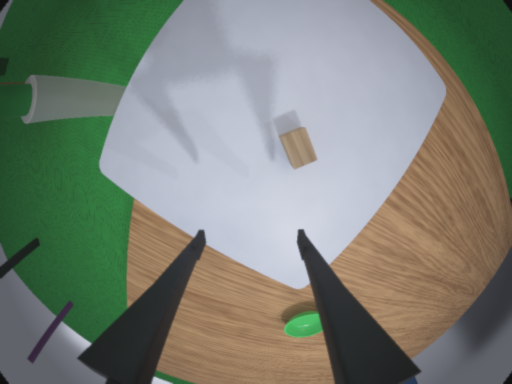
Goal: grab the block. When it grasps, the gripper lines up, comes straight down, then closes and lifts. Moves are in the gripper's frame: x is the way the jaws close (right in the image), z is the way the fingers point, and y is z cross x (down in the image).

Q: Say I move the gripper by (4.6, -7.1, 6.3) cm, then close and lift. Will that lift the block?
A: Yes

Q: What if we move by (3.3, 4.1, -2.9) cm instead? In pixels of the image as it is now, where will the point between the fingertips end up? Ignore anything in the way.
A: (295, 301)

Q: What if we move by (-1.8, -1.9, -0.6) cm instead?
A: (223, 217)

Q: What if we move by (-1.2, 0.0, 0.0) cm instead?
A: (235, 237)

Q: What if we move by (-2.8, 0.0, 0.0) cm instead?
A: (213, 236)
